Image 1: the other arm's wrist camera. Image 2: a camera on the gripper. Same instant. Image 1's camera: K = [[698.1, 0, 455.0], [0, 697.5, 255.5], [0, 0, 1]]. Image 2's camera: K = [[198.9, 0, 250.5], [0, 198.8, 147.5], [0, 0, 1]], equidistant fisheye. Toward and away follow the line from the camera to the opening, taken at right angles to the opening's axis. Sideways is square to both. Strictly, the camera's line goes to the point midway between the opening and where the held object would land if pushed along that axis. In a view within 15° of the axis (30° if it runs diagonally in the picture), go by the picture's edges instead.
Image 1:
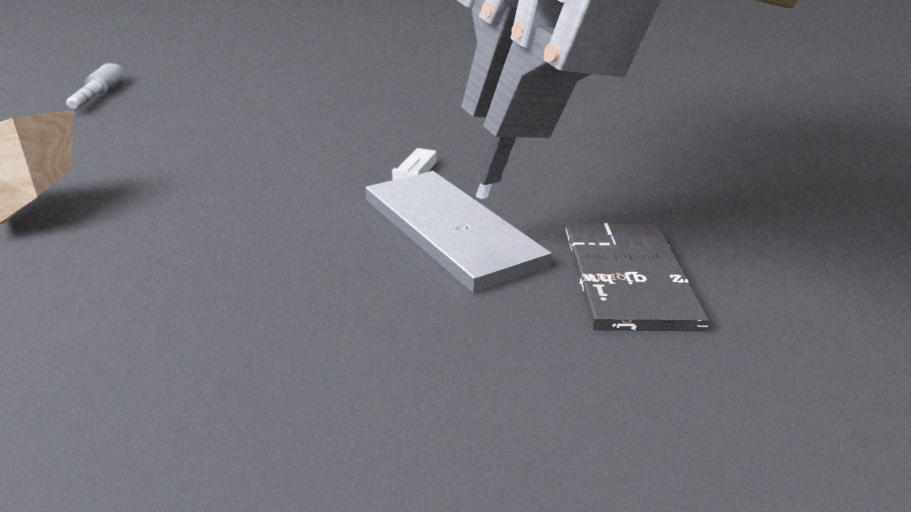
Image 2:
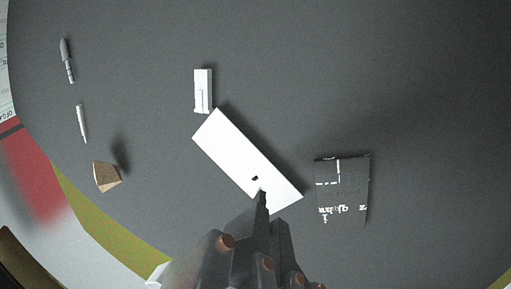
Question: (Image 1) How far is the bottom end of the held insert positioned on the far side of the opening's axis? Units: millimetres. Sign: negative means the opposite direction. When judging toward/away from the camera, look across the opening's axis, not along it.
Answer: 0
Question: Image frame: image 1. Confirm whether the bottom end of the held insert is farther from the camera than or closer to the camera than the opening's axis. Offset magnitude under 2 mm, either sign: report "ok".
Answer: ok
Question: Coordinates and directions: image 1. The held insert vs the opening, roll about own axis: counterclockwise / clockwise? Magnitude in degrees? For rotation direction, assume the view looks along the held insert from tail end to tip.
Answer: Unclear from this view: probably between 6 degrees counterclockwise and 39 degrees counterclockwise. I'd look again from closer, or from another side.
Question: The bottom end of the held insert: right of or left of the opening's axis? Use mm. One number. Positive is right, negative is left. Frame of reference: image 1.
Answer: 6
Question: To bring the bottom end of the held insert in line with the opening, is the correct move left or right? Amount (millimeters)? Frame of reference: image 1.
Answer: Left, 6 mm
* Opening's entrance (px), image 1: [462, 227]
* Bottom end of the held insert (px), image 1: [482, 196]
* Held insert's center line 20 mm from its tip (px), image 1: [501, 143]
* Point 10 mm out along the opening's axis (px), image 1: [463, 201]
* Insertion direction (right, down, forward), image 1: [-0.01, 0.86, 0.51]
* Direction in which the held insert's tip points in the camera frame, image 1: [-0.29, 0.81, 0.51]
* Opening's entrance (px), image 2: [255, 178]
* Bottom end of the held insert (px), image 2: [259, 189]
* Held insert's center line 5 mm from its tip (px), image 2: [259, 194]
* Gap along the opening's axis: 12 mm
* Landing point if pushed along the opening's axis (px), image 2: [264, 178]
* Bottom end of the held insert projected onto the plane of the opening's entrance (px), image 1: [480, 227]
